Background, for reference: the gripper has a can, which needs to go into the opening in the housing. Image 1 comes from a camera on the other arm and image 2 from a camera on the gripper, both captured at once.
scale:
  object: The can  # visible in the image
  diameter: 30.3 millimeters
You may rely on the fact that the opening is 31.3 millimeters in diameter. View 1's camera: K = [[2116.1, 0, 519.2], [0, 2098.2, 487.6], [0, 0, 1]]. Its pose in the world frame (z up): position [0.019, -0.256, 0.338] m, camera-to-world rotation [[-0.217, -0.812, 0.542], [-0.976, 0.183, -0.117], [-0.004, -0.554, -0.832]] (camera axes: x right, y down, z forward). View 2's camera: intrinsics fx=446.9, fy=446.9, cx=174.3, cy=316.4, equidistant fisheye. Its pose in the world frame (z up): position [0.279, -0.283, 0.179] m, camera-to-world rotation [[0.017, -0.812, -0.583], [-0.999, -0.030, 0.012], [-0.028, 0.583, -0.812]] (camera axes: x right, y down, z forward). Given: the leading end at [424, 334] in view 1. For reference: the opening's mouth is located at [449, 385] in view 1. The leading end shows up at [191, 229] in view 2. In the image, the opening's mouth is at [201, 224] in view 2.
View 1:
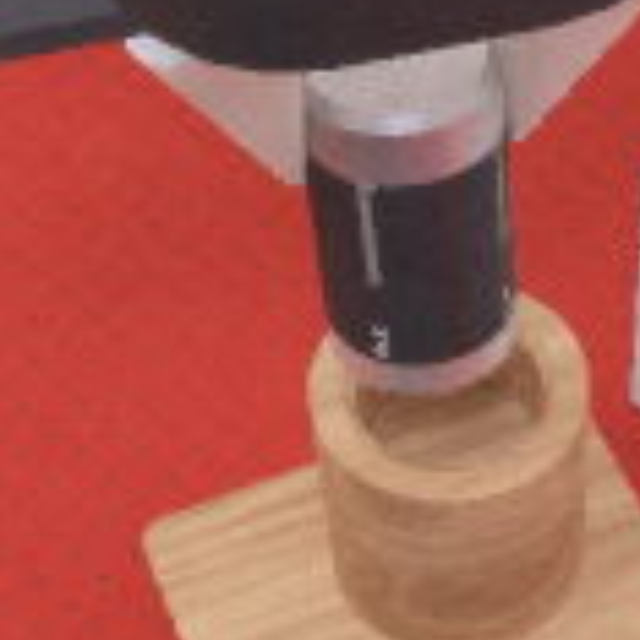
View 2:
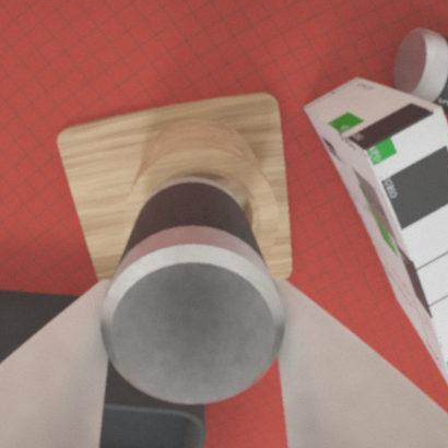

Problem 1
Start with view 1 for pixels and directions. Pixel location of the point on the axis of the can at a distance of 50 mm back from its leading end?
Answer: [399, 92]
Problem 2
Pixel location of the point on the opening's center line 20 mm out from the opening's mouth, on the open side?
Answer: [444, 310]
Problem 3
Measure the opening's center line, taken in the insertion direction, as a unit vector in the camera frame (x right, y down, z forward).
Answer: [0.00, 0.55, 0.83]
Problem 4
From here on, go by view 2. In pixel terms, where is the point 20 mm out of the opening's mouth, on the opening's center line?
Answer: [203, 255]
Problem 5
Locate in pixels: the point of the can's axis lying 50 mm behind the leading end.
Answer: [192, 318]
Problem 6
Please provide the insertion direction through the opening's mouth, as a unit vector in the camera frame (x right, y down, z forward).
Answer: [0.03, -0.58, 0.81]
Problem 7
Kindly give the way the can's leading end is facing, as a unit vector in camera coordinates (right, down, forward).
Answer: [0.03, -0.48, 0.88]
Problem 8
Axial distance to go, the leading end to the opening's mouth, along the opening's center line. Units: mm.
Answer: 11 mm
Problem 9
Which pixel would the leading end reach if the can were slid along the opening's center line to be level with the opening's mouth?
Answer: [191, 214]
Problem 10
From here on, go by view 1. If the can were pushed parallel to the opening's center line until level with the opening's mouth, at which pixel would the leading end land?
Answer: [426, 374]
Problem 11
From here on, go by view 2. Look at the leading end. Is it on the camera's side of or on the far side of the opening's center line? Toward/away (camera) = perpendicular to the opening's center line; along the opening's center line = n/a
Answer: camera's side
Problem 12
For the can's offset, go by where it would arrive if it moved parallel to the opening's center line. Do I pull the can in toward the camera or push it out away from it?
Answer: Push it out away from the camera, 3 mm.
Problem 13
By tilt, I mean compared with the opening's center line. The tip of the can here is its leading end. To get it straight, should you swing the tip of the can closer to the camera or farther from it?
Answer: closer
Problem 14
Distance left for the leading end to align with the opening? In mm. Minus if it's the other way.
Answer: -3
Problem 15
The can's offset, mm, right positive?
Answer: -3 mm
